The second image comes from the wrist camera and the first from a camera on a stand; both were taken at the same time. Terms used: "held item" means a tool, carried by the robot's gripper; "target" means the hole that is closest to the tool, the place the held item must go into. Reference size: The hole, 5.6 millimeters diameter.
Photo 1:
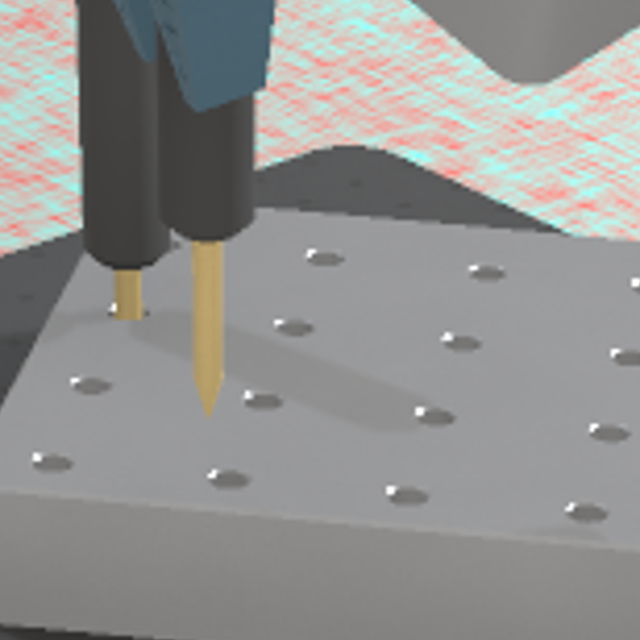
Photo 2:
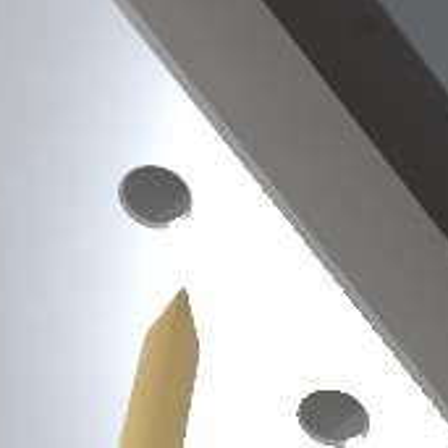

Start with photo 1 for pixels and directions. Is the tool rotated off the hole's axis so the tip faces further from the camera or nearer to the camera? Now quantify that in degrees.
Further, 4 degrees

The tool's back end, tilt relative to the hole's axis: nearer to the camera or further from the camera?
Nearer

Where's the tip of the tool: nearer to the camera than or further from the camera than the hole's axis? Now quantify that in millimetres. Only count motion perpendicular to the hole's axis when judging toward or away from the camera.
Nearer, 3.2 mm

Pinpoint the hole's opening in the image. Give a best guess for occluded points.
(229, 478)

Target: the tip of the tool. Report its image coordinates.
(208, 416)

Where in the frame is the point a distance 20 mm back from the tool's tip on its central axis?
(207, 287)

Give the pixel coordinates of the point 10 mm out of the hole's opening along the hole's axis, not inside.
(229, 414)

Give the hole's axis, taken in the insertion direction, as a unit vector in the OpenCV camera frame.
[-0.04, 0.82, 0.57]

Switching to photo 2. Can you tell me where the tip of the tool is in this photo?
(183, 291)

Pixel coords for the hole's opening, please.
(155, 197)

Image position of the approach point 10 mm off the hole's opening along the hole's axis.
(131, 278)

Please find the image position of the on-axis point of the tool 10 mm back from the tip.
(164, 383)

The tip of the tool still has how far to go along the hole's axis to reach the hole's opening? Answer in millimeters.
11.2 mm

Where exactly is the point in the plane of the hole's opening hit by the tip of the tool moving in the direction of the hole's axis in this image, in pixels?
(206, 199)

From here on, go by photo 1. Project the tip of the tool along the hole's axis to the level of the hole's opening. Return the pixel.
(209, 489)

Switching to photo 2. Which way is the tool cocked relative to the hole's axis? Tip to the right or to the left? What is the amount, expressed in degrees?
Left, 1 degree
